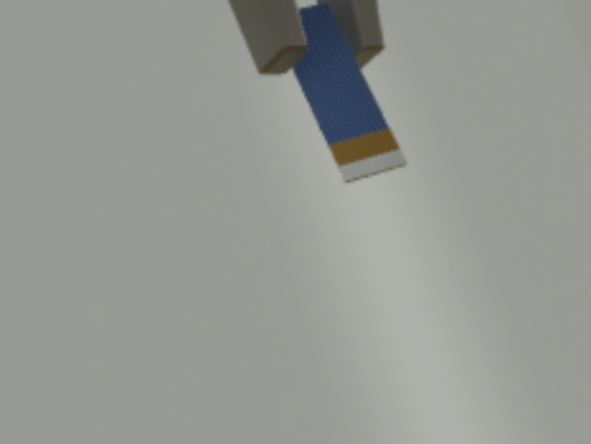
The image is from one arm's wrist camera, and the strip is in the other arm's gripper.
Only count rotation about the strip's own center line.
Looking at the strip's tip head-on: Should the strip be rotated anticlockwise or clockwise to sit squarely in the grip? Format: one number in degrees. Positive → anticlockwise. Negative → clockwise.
-20
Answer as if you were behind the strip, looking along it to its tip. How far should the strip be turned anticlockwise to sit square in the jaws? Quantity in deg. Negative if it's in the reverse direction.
20
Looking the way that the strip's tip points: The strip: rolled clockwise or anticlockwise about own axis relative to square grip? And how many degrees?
Clockwise, 20°
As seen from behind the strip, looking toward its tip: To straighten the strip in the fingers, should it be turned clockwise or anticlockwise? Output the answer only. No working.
Anticlockwise
